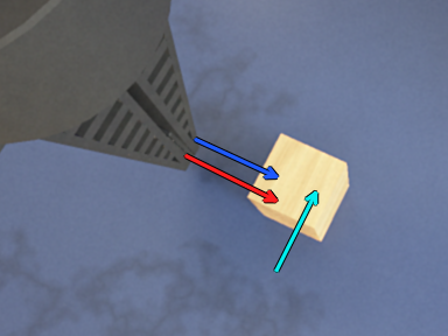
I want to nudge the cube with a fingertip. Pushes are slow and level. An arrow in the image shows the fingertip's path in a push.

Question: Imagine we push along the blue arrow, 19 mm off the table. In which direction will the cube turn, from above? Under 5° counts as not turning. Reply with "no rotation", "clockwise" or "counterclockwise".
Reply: no rotation
